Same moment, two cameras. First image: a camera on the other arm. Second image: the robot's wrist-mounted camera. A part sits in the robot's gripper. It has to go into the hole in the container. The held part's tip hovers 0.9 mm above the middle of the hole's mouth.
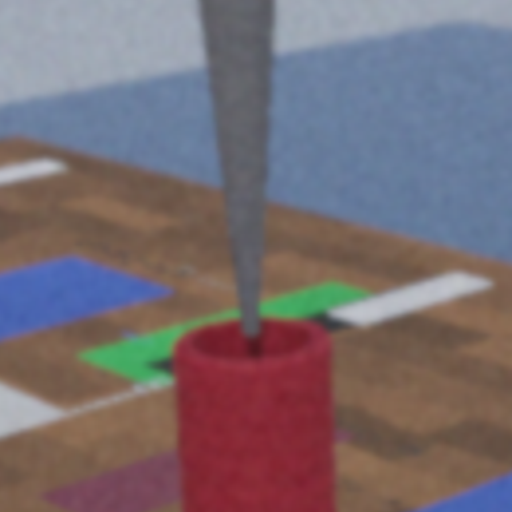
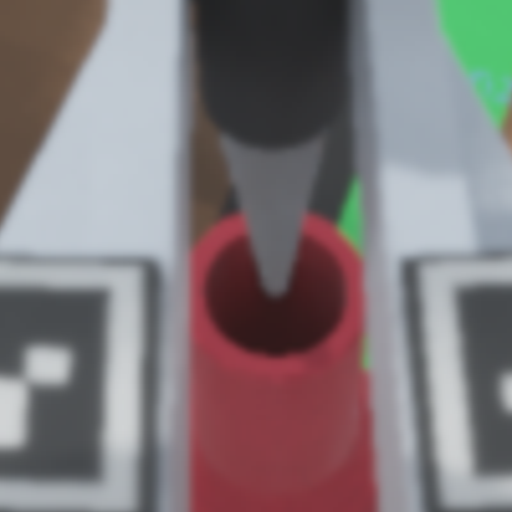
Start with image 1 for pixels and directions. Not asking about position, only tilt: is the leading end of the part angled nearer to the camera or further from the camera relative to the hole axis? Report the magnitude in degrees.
0°
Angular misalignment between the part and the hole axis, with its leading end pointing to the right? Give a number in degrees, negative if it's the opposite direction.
0
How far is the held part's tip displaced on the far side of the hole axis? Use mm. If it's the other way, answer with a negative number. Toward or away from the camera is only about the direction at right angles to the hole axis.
-0.2
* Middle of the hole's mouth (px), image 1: [251, 339]
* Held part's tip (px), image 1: [250, 332]
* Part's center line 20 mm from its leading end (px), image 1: [243, 159]
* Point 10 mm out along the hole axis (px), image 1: [247, 254]
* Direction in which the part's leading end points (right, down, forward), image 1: [0.02, 0.95, 0.30]
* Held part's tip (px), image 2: [275, 286]
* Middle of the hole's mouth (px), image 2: [275, 291]
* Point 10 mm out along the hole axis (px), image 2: [275, 255]
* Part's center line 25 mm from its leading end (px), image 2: [273, 188]
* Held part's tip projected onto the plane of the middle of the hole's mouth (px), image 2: [275, 289]
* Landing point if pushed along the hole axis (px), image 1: [250, 340]
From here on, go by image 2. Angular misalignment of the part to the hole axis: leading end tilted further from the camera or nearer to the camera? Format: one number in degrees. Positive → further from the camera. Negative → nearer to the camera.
0
